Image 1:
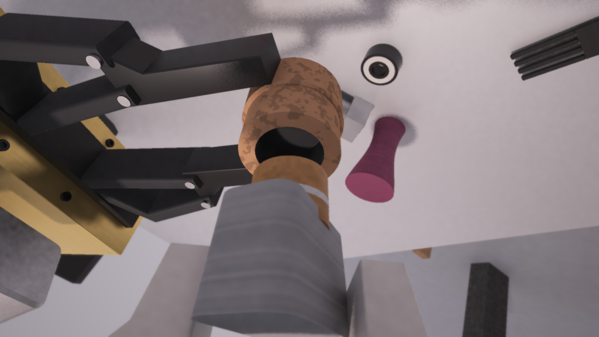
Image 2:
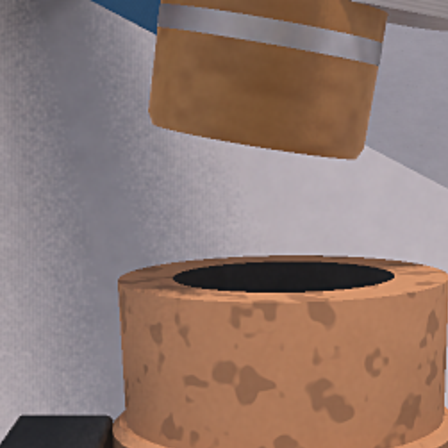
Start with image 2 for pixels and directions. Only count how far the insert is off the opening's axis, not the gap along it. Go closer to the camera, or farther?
Closer.
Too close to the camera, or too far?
Too far.
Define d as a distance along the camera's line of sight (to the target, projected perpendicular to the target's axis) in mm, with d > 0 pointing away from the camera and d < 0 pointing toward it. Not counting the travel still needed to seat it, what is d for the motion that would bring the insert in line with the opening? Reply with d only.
-2.1
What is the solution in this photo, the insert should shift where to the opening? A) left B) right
B
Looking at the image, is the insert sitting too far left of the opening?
Yes
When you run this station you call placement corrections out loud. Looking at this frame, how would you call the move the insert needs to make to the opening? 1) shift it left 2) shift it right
2
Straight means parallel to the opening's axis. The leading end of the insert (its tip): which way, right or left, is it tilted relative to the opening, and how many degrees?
Left, 10°
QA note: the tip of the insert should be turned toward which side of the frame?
Right
